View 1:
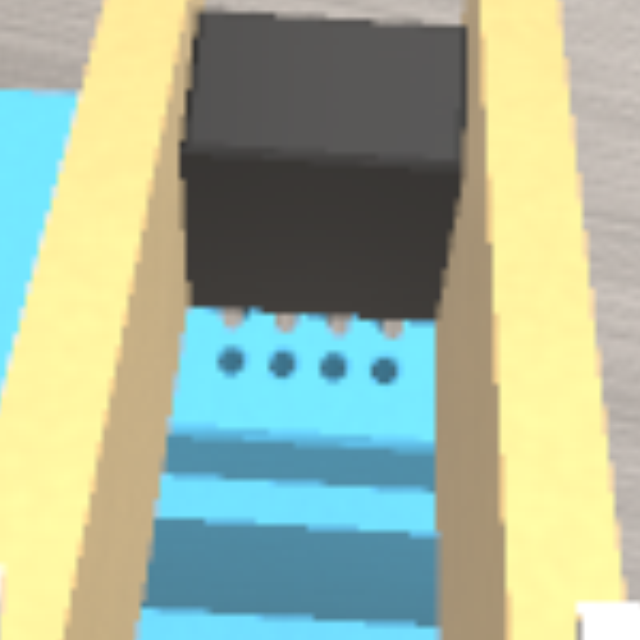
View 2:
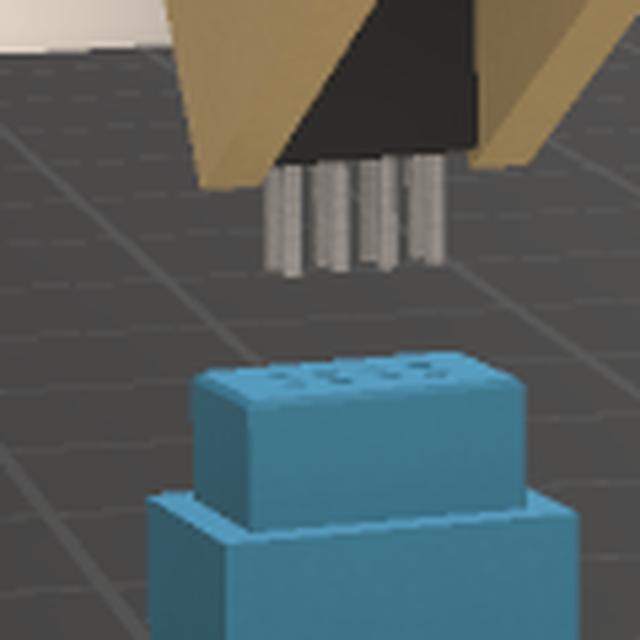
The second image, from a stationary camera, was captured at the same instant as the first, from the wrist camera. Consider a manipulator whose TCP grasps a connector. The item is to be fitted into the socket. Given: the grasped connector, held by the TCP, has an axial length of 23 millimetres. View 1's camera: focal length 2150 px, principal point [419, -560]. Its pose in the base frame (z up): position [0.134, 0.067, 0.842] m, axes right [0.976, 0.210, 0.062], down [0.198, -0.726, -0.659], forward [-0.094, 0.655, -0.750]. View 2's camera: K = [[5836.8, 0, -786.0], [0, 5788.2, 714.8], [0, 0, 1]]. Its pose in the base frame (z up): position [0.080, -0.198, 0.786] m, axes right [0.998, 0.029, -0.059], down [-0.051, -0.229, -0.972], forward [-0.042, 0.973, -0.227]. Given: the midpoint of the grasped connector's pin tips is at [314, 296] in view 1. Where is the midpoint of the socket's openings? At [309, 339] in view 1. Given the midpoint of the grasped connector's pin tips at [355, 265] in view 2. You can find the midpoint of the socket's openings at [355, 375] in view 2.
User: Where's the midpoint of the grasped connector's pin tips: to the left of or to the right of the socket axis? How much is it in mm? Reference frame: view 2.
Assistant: Right, 0.1 mm
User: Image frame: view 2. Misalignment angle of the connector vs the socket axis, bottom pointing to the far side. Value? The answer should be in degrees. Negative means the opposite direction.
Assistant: 0.1
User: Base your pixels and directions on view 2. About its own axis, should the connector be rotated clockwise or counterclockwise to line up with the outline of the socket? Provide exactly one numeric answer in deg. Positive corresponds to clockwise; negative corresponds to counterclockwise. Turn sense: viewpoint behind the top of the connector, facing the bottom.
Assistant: 0.0
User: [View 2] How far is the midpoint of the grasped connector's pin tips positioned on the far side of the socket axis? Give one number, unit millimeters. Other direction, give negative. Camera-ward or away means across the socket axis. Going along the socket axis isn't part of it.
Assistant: 0.1
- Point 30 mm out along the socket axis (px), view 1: [327, 77]
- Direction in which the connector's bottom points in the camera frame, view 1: [-0.06, 0.66, 0.75]
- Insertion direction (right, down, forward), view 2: [0.06, 0.97, 0.23]
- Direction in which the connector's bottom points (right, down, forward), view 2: [0.06, 0.97, 0.23]
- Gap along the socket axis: 5.8 mm
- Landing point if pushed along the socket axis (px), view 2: [357, 374]
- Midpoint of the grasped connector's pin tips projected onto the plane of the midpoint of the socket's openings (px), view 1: [311, 338]
